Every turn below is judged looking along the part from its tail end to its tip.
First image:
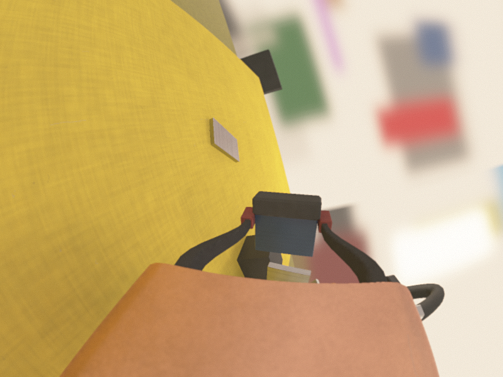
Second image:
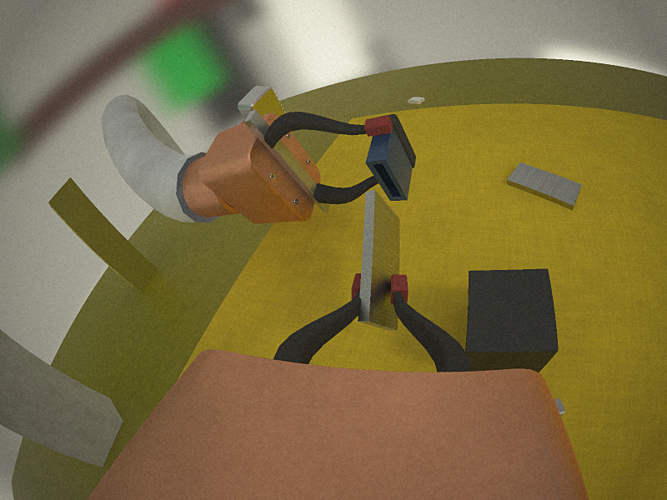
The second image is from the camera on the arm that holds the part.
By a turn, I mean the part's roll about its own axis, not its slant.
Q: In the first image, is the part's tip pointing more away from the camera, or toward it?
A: Toward

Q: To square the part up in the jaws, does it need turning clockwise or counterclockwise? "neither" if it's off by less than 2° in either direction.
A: Clockwise
